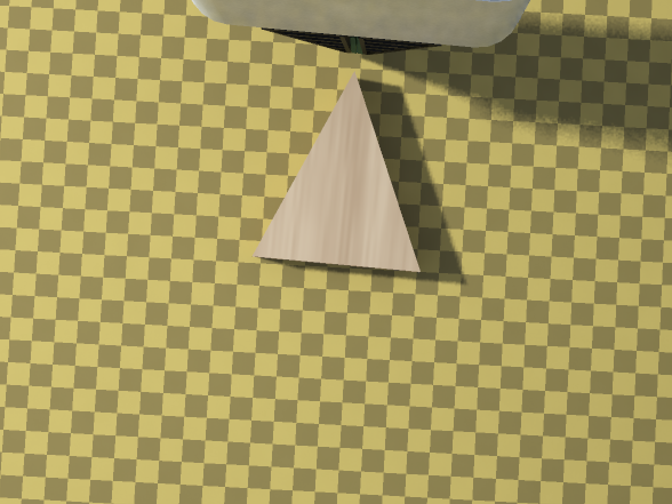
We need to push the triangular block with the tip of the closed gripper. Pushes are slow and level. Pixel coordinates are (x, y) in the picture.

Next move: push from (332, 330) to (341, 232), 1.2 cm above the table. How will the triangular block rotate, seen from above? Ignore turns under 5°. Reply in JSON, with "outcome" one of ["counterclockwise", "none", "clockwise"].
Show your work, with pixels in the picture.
In the picture, it goes mostly up.
The center of mass is at (342, 200).
The push's line passes through the center of mass.
Pushing up, through the center of mass, slides it with almost no turn.
Answer: {"outcome": "none"}
